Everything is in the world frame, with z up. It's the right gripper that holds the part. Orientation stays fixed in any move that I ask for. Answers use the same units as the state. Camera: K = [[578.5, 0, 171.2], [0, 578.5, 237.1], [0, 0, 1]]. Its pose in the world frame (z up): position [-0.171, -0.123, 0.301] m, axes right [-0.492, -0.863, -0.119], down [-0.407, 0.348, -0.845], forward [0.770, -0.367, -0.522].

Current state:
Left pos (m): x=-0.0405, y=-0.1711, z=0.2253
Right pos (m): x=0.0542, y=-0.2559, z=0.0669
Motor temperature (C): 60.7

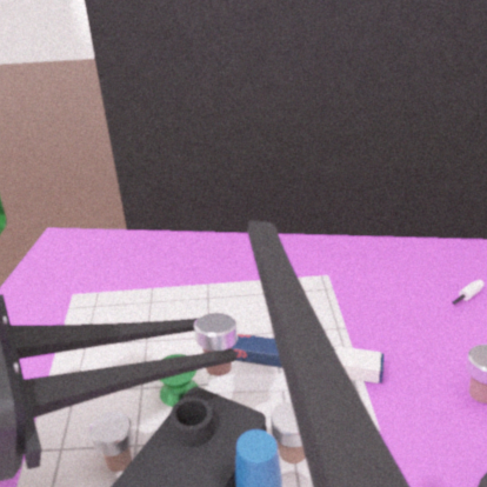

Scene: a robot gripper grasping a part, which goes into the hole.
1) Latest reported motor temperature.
60.7 C
